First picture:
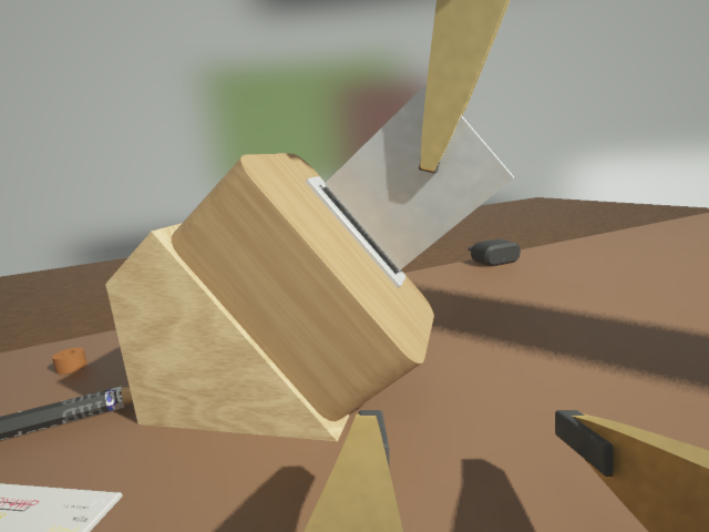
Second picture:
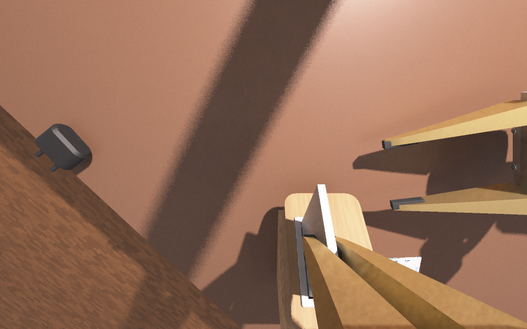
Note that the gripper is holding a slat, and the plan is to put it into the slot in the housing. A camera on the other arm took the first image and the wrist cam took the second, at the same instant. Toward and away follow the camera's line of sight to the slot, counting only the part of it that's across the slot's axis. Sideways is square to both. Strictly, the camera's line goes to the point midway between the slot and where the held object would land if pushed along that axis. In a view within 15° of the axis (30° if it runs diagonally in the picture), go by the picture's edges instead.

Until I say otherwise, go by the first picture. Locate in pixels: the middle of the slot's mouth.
(359, 229)
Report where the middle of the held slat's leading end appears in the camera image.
(363, 226)
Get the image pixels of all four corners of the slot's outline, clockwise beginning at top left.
(318, 185), (322, 184), (398, 271), (396, 275)
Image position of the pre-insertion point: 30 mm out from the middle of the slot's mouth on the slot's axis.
(404, 188)
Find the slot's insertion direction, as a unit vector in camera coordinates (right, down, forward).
[-0.71, 0.61, 0.35]
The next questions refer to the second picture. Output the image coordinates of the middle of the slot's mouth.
(308, 256)
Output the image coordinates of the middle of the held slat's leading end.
(308, 255)
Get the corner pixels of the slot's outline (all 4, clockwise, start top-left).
(300, 222), (308, 222), (317, 298), (308, 298)
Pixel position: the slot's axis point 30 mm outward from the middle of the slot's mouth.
(315, 247)
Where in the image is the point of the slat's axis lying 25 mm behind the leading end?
(314, 248)
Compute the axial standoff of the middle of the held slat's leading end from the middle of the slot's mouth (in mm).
2.3
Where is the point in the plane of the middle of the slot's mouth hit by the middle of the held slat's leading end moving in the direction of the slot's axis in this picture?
(307, 256)
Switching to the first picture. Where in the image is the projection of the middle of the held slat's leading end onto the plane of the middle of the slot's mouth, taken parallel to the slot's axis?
(359, 229)
